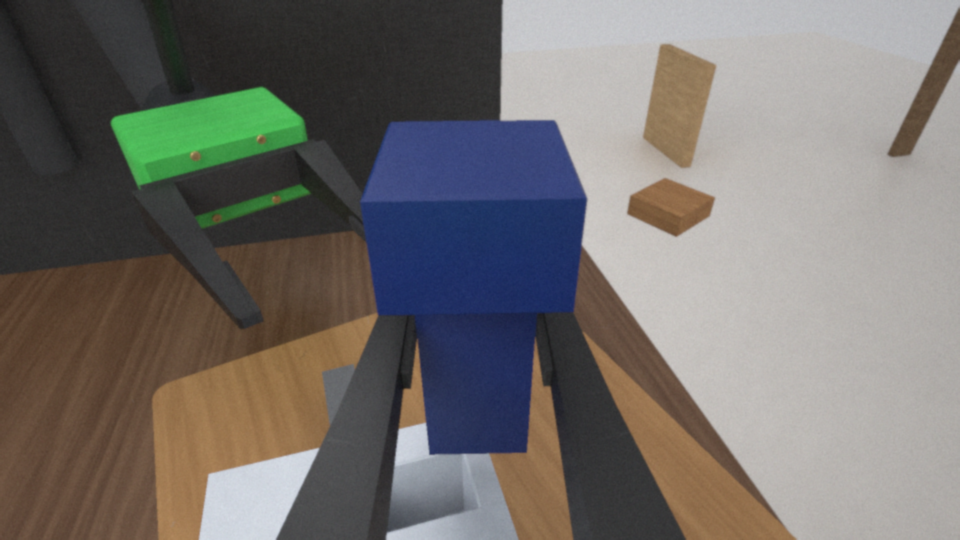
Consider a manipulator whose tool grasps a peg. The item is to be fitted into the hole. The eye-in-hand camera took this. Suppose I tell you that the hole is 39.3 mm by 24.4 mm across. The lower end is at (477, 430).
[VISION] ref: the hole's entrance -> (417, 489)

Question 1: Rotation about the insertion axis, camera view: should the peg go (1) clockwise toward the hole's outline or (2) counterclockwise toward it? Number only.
2
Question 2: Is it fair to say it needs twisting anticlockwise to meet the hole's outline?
Yes
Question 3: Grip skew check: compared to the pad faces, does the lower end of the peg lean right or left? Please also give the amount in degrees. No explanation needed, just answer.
0°
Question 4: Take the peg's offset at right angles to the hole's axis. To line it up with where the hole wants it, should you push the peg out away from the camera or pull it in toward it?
Pull in
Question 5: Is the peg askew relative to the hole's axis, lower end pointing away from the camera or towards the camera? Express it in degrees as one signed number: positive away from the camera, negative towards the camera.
-1
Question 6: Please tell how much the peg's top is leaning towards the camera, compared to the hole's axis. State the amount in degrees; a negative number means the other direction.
-1
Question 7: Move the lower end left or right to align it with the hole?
Left
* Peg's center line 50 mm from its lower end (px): (476, 328)
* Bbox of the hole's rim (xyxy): [359, 448, 478, 537]
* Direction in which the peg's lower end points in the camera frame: [0.01, 0.82, 0.57]
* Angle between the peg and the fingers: 90°
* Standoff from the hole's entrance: 14.8 mm
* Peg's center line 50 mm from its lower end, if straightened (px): (476, 330)
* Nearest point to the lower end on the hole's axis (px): (414, 465)
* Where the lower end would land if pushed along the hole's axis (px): (478, 454)
